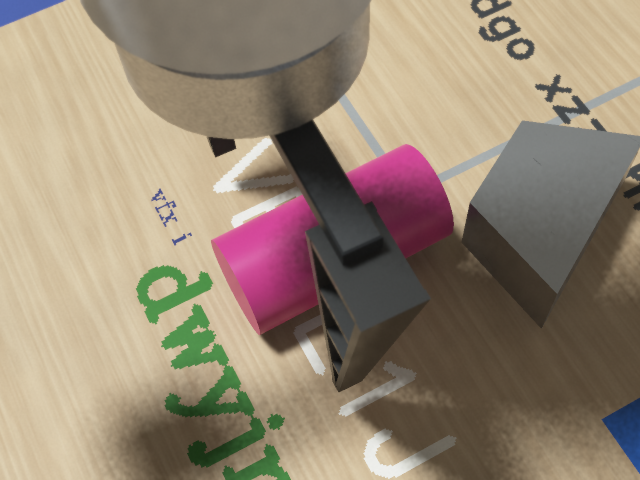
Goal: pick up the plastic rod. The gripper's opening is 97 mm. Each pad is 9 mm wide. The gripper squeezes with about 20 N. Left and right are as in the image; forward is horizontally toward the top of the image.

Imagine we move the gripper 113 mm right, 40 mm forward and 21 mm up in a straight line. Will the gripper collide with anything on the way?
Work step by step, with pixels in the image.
Path of the gripper's tip: (281, 257) to (606, 121)
Height above the table: 22 mm to 43 mm
Nothing is in the way.
Answer: No
